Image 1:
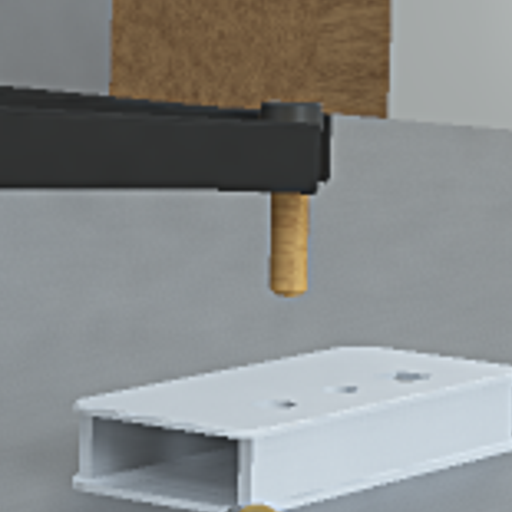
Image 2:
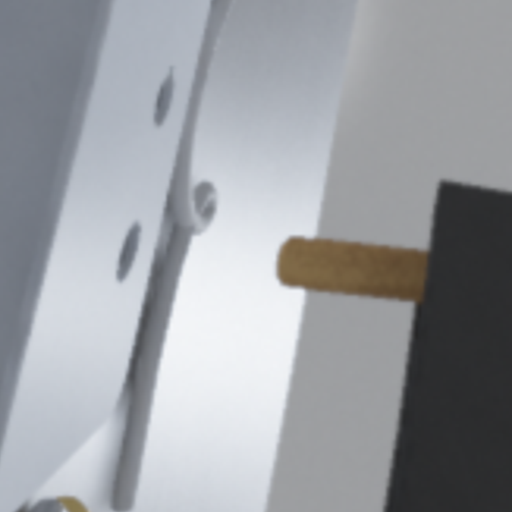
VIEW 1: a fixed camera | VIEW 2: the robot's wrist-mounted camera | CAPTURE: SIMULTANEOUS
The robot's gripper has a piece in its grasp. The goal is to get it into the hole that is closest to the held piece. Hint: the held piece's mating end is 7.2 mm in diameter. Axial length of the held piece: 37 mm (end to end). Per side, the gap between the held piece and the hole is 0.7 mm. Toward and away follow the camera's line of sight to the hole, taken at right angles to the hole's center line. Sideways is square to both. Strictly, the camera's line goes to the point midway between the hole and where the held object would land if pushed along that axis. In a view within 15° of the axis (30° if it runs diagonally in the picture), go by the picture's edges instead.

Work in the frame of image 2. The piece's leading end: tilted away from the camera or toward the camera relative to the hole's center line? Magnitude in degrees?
Away, 3.8°

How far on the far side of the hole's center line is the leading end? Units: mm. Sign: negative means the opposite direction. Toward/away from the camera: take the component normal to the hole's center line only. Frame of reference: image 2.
1

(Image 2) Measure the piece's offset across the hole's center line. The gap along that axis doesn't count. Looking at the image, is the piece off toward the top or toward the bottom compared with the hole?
It's off toward the top of the image.

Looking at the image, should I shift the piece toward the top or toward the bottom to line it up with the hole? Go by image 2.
Shift it toward the bottom of the image.
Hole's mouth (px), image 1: (273, 404)
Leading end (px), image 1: (288, 295)
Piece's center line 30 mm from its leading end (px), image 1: (290, 140)
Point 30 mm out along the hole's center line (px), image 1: (277, 250)
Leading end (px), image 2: (278, 260)
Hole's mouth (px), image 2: (129, 251)
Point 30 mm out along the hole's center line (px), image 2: (334, 283)
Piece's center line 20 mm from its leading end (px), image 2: (413, 275)
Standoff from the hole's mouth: 21 mm
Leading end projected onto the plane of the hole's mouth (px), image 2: (135, 237)
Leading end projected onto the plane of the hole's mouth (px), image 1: (284, 404)

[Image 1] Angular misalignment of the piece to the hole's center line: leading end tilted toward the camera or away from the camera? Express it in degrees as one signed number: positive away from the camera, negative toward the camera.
-4.3

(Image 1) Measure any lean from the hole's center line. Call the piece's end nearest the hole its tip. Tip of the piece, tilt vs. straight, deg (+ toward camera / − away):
4.3°
